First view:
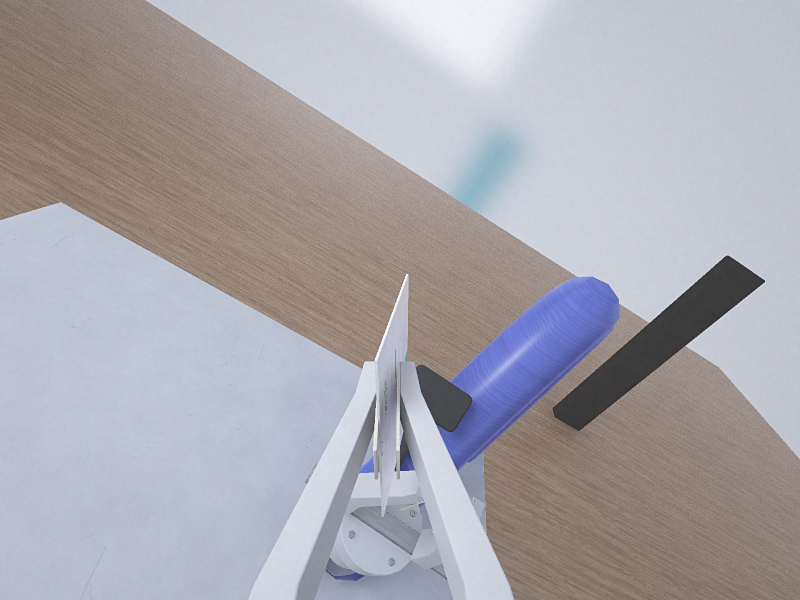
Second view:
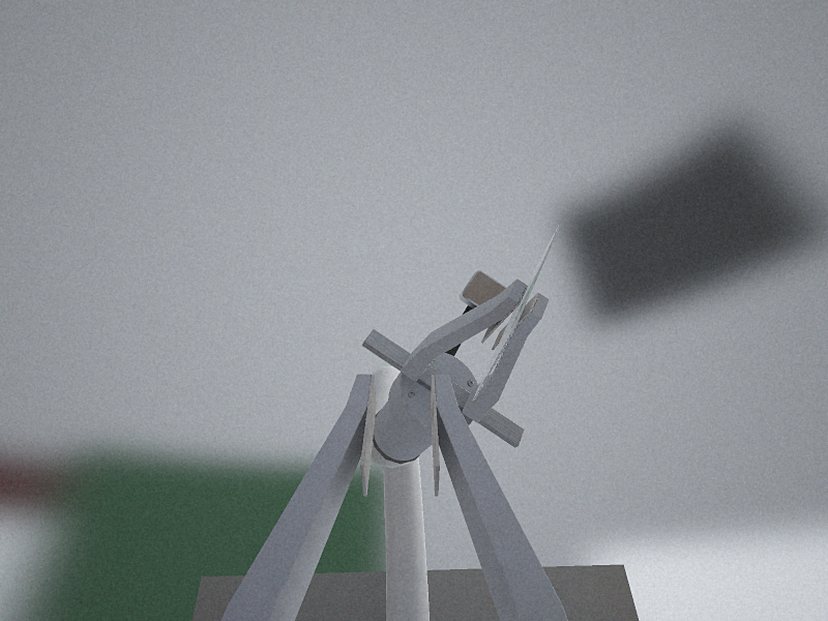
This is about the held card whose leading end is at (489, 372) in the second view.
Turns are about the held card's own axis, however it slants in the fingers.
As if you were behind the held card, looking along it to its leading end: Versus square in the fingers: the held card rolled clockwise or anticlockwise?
Clockwise
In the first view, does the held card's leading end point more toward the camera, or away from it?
Away
